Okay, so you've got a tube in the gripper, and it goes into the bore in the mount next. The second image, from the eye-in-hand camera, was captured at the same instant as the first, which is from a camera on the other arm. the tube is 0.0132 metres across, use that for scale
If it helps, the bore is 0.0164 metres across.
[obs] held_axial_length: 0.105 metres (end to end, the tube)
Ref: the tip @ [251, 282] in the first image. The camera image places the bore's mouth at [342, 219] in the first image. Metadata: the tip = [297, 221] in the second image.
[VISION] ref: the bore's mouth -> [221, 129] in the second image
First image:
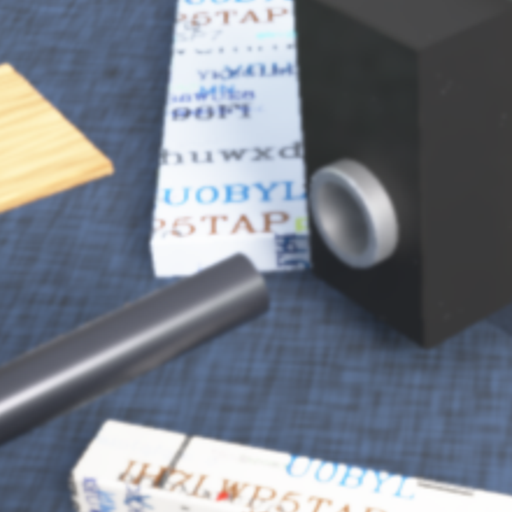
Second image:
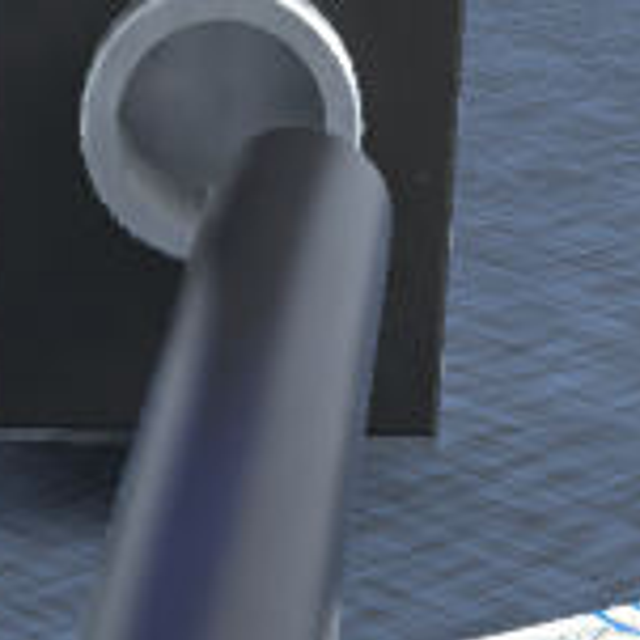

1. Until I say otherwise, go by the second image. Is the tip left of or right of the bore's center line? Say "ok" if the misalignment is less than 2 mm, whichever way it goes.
Right
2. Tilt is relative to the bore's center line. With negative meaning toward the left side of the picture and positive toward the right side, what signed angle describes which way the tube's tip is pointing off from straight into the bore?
+7°
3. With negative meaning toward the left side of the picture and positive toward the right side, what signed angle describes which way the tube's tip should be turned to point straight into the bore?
-7°
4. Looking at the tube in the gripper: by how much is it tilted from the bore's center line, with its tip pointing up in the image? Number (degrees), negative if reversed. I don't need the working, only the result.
4
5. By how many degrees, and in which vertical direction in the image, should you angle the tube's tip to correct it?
4° down
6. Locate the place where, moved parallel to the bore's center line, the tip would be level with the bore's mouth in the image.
[282, 129]
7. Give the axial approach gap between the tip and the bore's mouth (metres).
0.027
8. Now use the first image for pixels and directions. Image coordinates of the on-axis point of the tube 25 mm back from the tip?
[138, 338]
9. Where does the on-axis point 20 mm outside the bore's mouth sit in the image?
[264, 258]
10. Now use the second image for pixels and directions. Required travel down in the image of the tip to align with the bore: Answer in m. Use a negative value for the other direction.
0.000
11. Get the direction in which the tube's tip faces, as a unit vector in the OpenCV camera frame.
[0.09, -0.56, 0.83]
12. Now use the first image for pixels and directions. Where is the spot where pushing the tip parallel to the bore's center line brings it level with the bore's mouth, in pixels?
[357, 228]
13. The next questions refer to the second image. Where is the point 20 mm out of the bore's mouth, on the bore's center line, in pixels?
[227, 195]
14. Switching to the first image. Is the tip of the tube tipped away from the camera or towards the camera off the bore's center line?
Towards
